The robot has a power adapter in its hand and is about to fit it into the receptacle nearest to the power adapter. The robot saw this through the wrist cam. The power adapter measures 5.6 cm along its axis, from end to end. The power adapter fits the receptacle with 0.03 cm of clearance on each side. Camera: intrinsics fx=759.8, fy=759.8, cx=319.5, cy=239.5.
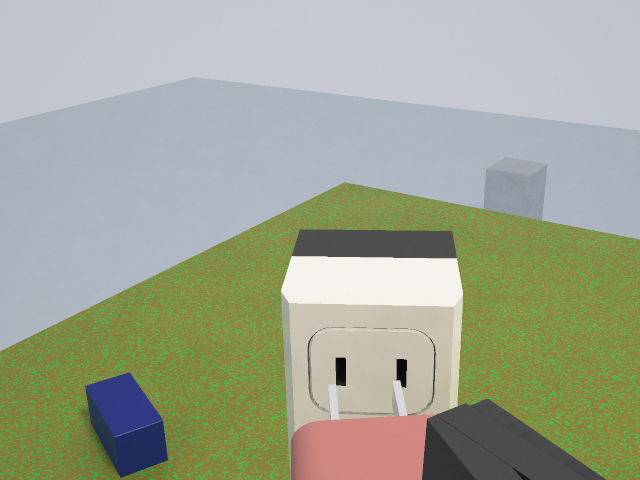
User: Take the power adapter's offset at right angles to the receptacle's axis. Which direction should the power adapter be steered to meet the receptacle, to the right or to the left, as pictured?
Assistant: It should be steered to the right.
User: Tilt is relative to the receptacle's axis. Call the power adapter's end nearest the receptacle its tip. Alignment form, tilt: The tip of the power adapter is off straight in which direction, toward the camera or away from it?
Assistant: The tip is off straight by 7° toward the camera.
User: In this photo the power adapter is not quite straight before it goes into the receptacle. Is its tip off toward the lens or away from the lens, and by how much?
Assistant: Toward the lens, 7°
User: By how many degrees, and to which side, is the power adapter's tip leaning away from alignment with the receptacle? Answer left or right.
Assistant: 8 degrees, left
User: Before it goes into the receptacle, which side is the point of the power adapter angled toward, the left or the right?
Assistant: It's angled toward the left.
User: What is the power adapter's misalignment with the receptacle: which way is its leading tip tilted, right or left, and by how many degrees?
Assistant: Left, 8 degrees
